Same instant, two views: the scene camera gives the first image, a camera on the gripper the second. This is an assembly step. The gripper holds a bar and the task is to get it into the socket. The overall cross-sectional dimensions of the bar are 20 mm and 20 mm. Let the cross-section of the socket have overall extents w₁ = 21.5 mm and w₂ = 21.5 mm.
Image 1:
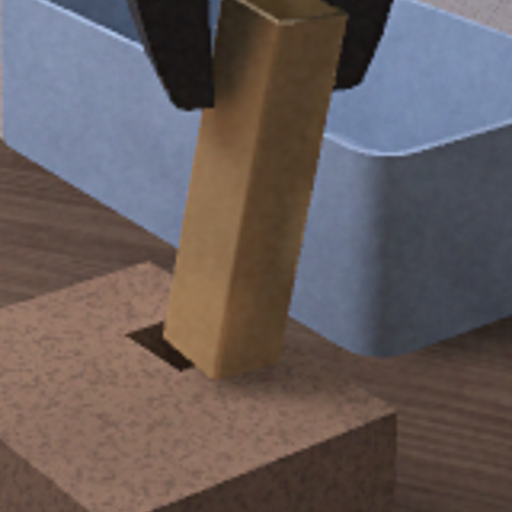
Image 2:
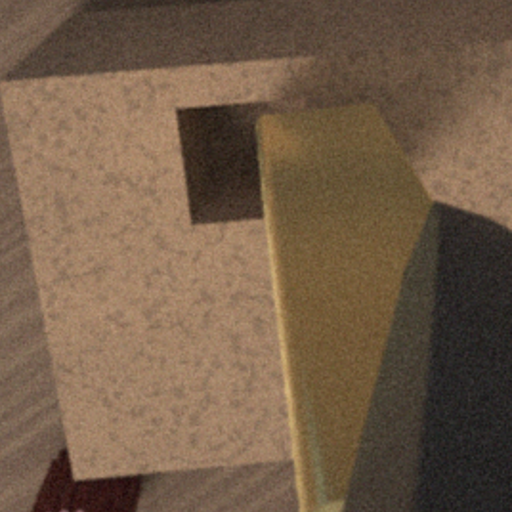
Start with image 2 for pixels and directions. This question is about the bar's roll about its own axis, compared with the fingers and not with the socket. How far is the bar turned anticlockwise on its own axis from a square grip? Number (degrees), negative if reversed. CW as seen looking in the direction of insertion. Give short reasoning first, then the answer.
Across its tip, its midline runs from (260, 175) to (380, 159)
Square in the fingers, that would run from (263, 152) to (377, 181)
So it's rolled about 22° anticlockwise
=> 22
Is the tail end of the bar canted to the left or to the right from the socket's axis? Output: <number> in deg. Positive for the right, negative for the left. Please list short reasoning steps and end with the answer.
Tip at (321, 167)
50 mm back along its center line: (372, 323)
If it were straight, that would be at (315, 364)
The difference has a component of 50.1 px to the right
At about 9.05 px/mm, that's 50.1 / 9.05 = 5.5 mm
Its tail end leans asin(5.5 / 50) = 6° that way, so its tip points to the left
=> 6
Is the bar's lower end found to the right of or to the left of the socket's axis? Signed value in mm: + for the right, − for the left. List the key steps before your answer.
Tip at (321, 167), socket at (247, 162)
Gap along the axis ≈ 3.5 mm
Pushed straight in, it lands at (321, 158)
Its miss has a component of 73.3 px to the right
Scale that way ≈ 5.94 px/mm
Offset = 73.3 / 5.94 = 12.3 mm
=> 12.3
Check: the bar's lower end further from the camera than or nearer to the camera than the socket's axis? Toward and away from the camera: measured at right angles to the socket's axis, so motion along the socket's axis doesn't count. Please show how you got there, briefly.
Image 2: tip at (321, 167), socket at (247, 162)
Image 1: tip at (220, 348), socket at (187, 340)
Let g be the gap along the axis, d the offset away from image 2's camera, and s the offset to the right in image 2
s ≈ 12.3 mm
In image 2 it looks -1.5 mm out along the axis: 0.43 g + 0.9 d - 0.09 s = -1.5
In image 1 it looks -1.7 mm out along the axis: 0.88 g - 0.22 d - 0.43 s = -1.7
Solving: g = 3.5 mm, d = -2.1 mm
=> Nearer
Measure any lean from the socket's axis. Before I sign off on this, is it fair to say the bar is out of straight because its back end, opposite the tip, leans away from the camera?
No
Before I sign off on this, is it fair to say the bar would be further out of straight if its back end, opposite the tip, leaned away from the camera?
No
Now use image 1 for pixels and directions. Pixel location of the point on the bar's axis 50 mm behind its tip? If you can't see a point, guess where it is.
(256, 156)
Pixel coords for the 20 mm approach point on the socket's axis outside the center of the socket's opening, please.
(188, 263)
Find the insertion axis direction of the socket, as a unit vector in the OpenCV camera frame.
[0.03, 0.96, 0.27]
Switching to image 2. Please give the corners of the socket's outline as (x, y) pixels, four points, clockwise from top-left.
(175, 108), (305, 97), (316, 214), (191, 225)
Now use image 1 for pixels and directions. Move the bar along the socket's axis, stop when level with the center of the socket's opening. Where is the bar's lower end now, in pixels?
(220, 362)
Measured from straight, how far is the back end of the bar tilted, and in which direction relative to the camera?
3°, toward the camera
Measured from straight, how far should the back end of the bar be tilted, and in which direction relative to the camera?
3°, away from the camera
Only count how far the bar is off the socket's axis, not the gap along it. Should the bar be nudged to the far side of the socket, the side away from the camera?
Yes
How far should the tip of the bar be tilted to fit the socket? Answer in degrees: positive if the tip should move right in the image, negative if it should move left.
+8°
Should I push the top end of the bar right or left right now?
Left
